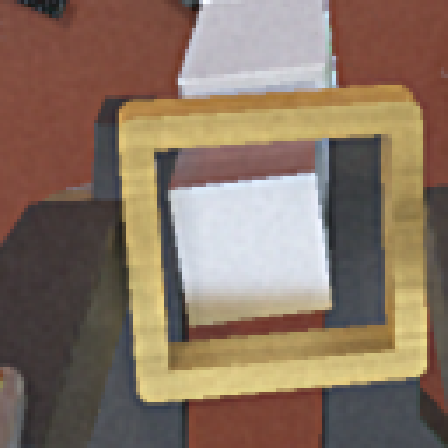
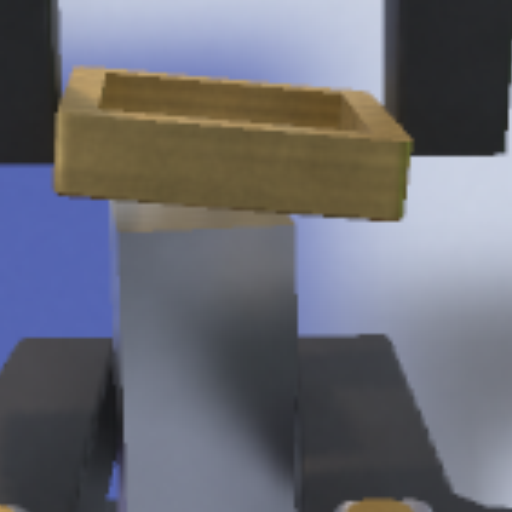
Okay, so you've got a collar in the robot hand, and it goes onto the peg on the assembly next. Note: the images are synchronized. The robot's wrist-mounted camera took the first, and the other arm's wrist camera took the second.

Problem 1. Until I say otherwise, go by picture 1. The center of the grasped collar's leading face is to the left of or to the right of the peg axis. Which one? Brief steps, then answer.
Leading end at [273, 229], peg at [252, 250]
Gap along the axis ≈ 2.3 mm
Pushed straight on, it lands at [273, 221]
Its miss has a component of 19.4 px to the right
Scale that way ≈ 9.78 px/mm
Offset = 19.4 / 9.78 = 2.0 mm
Answer: right

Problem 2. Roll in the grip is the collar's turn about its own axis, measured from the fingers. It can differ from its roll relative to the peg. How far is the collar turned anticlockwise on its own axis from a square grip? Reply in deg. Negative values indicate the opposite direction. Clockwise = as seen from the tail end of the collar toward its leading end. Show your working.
Across its leading end, its midline runs from [128, 241] to [413, 219]
Square in the fingers, that would run from [128, 241] to [413, 219]
So it's rolled about 0°
Answer: 0

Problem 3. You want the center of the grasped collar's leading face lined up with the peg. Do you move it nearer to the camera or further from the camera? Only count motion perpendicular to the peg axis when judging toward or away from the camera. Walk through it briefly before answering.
Picture 1: leading end at [273, 229], peg at [252, 250]
Picture 2: leading end at [223, 175], peg at [198, 209]
Let g be the gap along the axis, d the offset away from picture 1's camera, and s the offset to the right in picture 1
s ≈ 2.0 mm
In picture 1 it looks -2.2 mm out along the axis: 0.36 g + 0.93 d - 0.02 s = -2.2
In picture 2 it looks 3.0 mm out along the axis: 0.98 g - 0.22 d - 0.02 s = 3.0
Solving: g = 2.4 mm, d = -3.2 mm
Answer: further

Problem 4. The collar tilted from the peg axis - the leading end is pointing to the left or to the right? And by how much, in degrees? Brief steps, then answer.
Leading end at [273, 229]
10 mm back along its center line: [282, 265]
If it were straight, that would be at [270, 267]
The difference has a component of 11.0 px to the right
At about 10.58 px/mm, that's 11.0 / 10.58 = 1.0 mm
Its tail end leans asin(1.0 / 10) = 6° that way, so its leading end points to the left
Answer: left, 6°

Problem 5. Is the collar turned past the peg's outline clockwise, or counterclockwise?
clockwise

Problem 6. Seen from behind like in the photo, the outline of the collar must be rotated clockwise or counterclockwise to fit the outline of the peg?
counterclockwise

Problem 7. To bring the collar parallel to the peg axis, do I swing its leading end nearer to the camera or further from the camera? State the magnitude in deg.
nearer, 1°

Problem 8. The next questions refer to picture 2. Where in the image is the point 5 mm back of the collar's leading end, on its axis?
[228, 120]

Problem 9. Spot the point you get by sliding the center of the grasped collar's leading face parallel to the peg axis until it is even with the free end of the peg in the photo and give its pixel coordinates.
[223, 201]

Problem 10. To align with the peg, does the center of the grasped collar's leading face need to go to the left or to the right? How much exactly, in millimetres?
left, 2.3 mm

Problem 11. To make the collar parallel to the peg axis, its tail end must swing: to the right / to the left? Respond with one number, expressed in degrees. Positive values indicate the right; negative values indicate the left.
-6

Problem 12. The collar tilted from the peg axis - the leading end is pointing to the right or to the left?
left
